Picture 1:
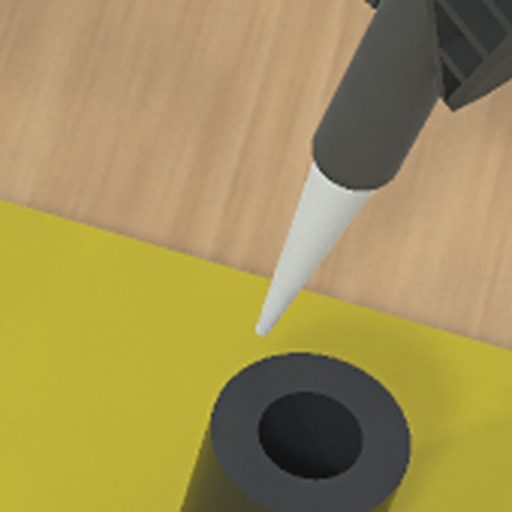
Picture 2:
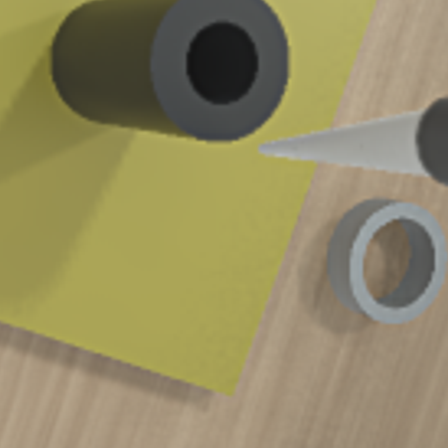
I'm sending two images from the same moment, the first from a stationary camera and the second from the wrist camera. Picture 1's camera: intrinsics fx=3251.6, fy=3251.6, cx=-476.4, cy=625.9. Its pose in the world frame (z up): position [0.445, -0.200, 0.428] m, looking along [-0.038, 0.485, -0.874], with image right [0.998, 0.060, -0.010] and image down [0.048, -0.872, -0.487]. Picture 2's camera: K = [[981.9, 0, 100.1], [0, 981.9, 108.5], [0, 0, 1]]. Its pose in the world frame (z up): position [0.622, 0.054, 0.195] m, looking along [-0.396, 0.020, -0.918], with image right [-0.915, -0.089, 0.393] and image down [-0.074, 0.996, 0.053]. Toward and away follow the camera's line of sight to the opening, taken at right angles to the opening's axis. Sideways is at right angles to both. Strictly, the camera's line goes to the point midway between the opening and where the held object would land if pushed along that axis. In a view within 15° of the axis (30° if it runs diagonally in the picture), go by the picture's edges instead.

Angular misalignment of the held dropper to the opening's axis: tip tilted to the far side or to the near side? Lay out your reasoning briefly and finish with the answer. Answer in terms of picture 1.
If it were straight, the held dropper would be seen about 36° from end-on
It's seen about 32° from end-on
Its rear end leans 36 - 32 = 4° to the near side, so its tip points to the far side
Final answer: far side
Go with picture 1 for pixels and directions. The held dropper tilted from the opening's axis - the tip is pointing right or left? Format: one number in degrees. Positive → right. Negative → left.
-5
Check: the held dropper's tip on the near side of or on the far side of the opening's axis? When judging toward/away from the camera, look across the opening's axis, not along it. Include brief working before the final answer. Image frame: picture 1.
Picture 1: tip at (262, 329), opening at (310, 435)
Picture 2: tip at (263, 148), opening at (222, 63)
Let g be the gap along the axis, d the offset away from picture 1's camera, and s the offset to the right in picture 1
s ≈ -10.9 mm
In picture 1 it looks 11.6 mm out along the axis: 0.57 g + 0.82 d + 0.02 s = 11.6
In picture 2 it looks 7.3 mm out along the axis: 0.5 g - 0.34 d - 0.79 s = 7.3
Solving: g = 4.9 mm, d = 11.0 mm
Final answer: far side
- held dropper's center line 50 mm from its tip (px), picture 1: (361, 141)
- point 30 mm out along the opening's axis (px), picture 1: (356, 311)
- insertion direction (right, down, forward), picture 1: [0.01, 0.49, 0.87]
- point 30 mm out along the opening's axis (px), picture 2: (327, 65)
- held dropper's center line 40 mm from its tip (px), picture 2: (414, 143)
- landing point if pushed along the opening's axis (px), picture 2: (248, 146)
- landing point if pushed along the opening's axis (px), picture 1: (256, 348)
